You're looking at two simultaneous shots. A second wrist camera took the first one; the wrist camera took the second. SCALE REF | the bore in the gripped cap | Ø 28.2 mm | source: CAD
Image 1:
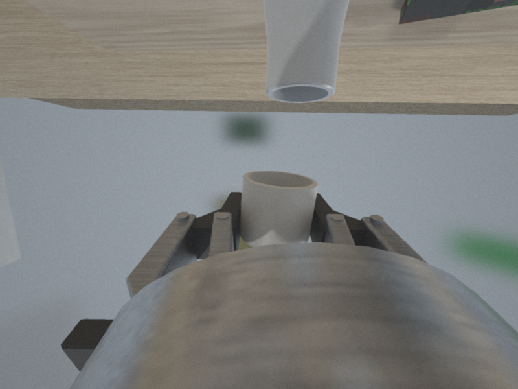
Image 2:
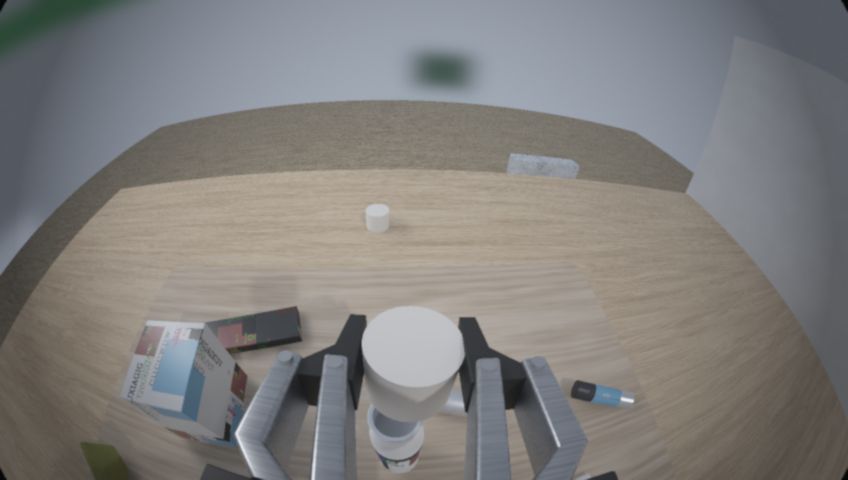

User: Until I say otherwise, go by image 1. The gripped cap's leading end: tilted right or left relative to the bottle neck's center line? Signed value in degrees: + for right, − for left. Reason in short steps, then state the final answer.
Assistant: Leading end at (280, 178)
20 mm back along its center line: (275, 220)
If it were straight, that would be at (278, 222)
The difference has a component of 2.9 px left
At about 2.18 px/mm, that's 2.9 / 2.18 = 1.3 mm
Its back end leans asin(1.3 / 20) = 4° that way, so its leading end points right
=> +4
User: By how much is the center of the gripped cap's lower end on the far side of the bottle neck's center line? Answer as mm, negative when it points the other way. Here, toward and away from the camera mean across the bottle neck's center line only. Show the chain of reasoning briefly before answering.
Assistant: Image 1: leading end at (280, 178), bottle neck at (299, 95)
Image 2: leading end at (408, 384), bottle neck at (395, 416)
Let g be the gap along the axis, d the offset away from image 1's camera, and s the offset to the right in image 1
s ≈ -6.0 mm
In image 1 it looks 32.5 mm out along the axis: 0.97 g + 0.25 d + 0.01 s = 32.5
In image 2 it looks 12.2 mm out along the axis: 0.3 g + 0.96 d - 0.01 s = 12.2
Solving: g = 33.0 mm, d = 2.3 mm
=> +2.3
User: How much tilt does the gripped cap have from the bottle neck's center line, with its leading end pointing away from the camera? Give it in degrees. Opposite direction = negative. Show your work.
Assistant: If it were straight, the gripped cap would be seen about 96° from end-on
It's seen about 102° from end-on
Its back end leans 102 - 96 = 6° away from the camera, so its leading end points towards the camera
=> -6
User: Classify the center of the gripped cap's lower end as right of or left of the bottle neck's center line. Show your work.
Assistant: Leading end at (280, 178), bottle neck at (299, 95)
Gap along the axis ≈ 33.0 mm
Pushed straight on, it lands at (284, 96)
Its miss has a component of 15.2 px left
Scale that way ≈ 2.55 px/mm
Offset = 15.2 / 2.55 = 6.0 mm
=> Left
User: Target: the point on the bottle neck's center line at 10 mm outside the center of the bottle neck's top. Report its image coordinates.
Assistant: (297, 122)
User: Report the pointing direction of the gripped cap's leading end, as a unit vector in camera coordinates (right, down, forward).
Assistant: [0.08, -0.95, -0.30]
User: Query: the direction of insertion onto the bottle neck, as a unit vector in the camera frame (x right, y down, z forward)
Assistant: [0.03, -0.98, -0.19]
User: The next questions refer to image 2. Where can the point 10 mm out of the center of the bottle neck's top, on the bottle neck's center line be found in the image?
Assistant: (394, 410)
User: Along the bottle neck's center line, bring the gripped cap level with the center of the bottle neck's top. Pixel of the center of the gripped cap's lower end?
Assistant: (407, 410)
